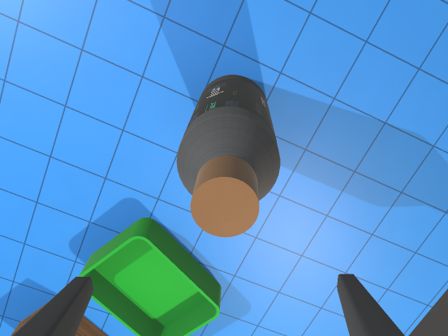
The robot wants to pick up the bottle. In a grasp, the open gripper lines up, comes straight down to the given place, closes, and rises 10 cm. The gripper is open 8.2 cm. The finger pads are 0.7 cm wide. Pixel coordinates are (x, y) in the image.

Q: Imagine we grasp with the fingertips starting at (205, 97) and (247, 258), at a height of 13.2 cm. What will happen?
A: It's held firmly, and lifts cleanly.
